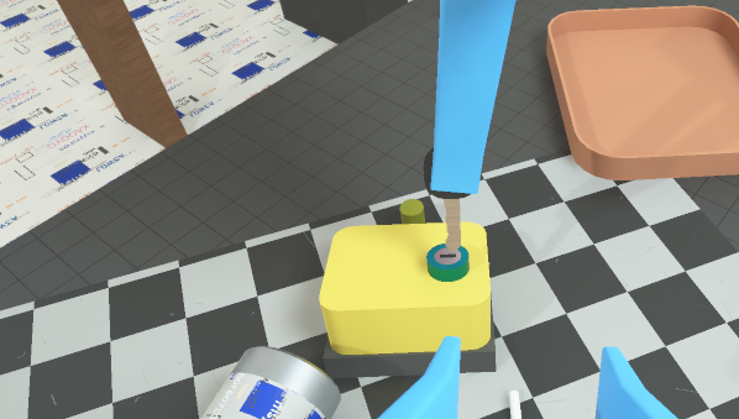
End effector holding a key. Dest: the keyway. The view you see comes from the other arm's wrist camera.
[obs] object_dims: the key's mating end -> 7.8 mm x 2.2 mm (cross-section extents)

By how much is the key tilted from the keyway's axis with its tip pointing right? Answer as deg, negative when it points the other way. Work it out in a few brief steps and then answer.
Tip at (453,250)
20 mm back along its center line: (452,212)
If it were straight, that would be at (451,217)
The difference has a component of 0.9 px right
At about 2.07 px/mm, that's 0.9 / 2.07 = 0.4 mm
Its tail end leans asin(0.4 / 20) = 1° that way, so its tip points left
Answer: -1
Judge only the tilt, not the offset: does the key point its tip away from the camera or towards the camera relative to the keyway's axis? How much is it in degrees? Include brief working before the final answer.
If it were straight, the key would be seen about 52° from end-on
It's seen about 67° from end-on
Its tail end leans 67 - 52 = 15° away from the camera, so its tip points towards the camera
Answer: Towards, 15 degrees
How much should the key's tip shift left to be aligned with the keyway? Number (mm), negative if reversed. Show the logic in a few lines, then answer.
Tip at (453,250), keyway at (447,256)
Gap along the axis ≈ 6.6 mm
Pushed straight in, it lands at (453,260)
Its miss has a component of 5.9 px right
Scale that way ≈ 1.96 px/mm
Offset = 5.9 / 1.96 = 3.0 mm
Answer: +3.0
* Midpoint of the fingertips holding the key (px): (454,183)
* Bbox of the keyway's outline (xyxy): [439, 254, 455, 258]
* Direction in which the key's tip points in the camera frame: [0.01, 0.91, 0.43]
